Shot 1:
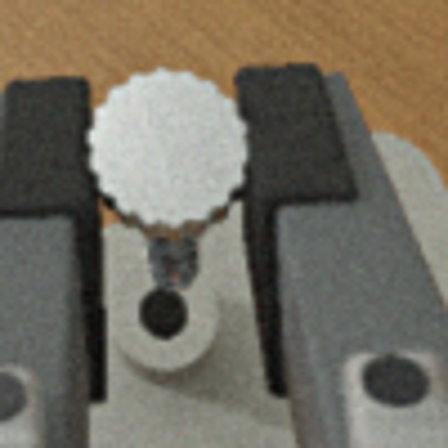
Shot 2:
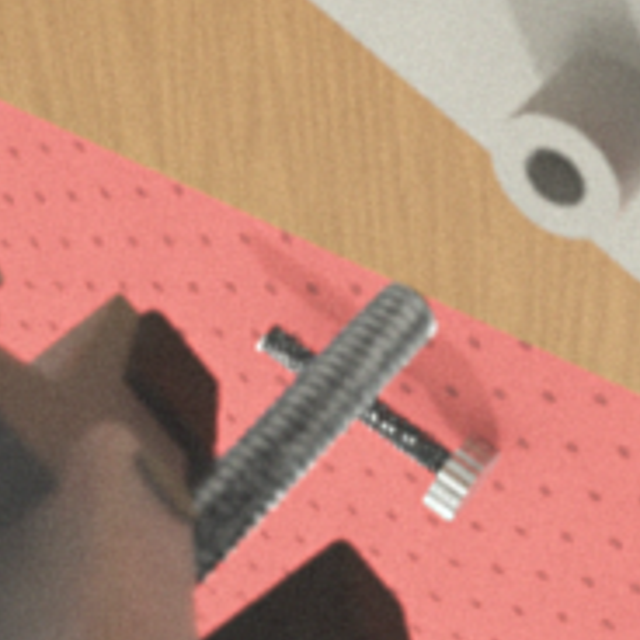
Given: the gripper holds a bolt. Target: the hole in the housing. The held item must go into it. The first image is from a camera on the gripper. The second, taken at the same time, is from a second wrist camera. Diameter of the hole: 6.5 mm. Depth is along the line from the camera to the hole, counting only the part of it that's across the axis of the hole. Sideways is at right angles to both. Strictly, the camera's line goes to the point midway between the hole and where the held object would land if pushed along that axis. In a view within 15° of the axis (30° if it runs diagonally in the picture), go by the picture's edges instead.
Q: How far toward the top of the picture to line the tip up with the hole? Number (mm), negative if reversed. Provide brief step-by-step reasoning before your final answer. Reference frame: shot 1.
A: Tip at [173, 265], hole at [163, 312]
Gap along the axis ≈ 21.6 mm
Pushed straight in, it lands at [175, 311]
Its miss has a component of 1.2 px toward the top of the picture
Scale that way ≈ 8.25 px/mm
Offset = 1.2 / 8.25 = 0.1 mm
So: -0.1
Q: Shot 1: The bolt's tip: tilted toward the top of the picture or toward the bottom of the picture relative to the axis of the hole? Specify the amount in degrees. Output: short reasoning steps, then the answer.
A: Tip at [173, 265]
30 mm back along its center line: [170, 190]
If it were straight, that would be at [169, 184]
The difference has a component of 5.5 px toward the bottom of the picture
At about 10.16 px/mm, that's 5.5 / 10.16 = 0.5 mm
Its back end leans asin(0.5 / 30) = 1° that way, so its tip points toward the top of the picture
So: Up, 1°
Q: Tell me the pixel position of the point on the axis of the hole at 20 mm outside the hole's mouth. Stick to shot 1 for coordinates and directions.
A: [160, 271]
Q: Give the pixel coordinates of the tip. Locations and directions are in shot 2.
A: [409, 308]
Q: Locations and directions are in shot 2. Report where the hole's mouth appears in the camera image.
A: [554, 177]
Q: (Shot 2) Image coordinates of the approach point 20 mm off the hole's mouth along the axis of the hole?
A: [432, 311]
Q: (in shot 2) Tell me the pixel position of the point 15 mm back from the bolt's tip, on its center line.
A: [303, 422]
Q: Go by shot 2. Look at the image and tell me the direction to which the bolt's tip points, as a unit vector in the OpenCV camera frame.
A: [0.60, -0.57, 0.56]
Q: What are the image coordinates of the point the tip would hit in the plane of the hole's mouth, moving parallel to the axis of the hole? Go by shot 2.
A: [543, 164]
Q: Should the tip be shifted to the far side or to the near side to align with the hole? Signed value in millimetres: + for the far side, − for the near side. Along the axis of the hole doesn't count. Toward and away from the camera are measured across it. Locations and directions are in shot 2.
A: +0.3
